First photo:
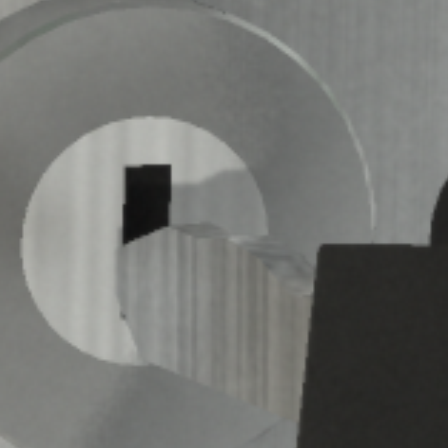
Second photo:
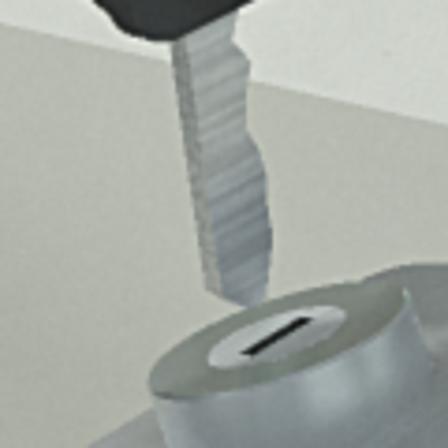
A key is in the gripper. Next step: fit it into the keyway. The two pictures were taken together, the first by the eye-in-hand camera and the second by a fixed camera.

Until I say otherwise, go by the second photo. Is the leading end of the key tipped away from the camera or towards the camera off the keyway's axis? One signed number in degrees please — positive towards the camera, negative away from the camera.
-11
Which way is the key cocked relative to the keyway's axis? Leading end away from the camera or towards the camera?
Away
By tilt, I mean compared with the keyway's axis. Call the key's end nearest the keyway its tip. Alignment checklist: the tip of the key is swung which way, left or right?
left
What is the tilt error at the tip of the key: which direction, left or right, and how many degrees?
Left, 10°
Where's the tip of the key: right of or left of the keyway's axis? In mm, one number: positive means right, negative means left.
-1.6
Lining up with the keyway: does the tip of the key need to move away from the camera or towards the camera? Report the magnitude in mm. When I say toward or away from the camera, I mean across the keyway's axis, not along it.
Towards, 0.8 mm
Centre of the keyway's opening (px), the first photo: [145, 241]
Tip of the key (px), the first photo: [135, 269]
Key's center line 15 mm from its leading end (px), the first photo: [271, 316]
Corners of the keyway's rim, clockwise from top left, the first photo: [124, 165], [171, 164], [167, 317], [120, 318]
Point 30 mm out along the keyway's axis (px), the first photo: [293, 361]
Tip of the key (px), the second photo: [248, 301]
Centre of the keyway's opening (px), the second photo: [276, 336]
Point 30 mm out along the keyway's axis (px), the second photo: [183, 65]
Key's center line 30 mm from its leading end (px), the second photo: [210, 32]
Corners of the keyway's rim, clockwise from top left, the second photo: [236, 355], [298, 318], [316, 318], [254, 356]
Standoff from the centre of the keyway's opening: 4.3 mm
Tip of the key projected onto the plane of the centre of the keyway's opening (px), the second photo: [261, 339]
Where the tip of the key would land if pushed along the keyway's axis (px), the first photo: [119, 255]
